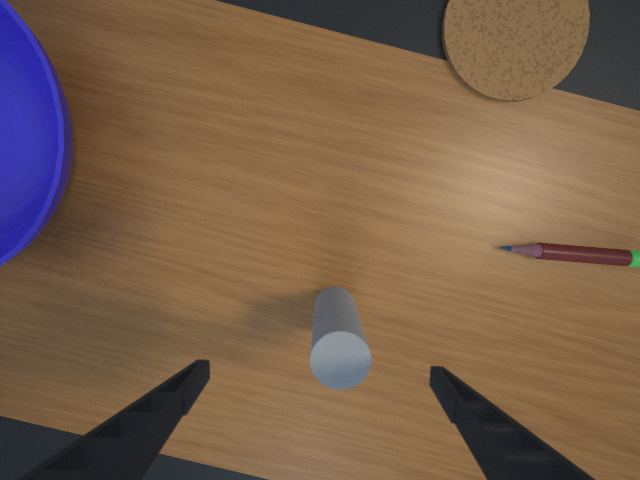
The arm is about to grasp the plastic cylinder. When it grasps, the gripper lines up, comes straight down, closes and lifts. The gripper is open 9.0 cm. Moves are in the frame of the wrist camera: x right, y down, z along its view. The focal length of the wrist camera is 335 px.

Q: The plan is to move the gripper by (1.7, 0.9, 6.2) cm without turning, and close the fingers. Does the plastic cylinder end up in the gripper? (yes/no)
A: no

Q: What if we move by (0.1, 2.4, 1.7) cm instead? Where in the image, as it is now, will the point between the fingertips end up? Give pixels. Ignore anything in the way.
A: (321, 410)

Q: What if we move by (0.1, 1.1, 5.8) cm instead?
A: (321, 352)
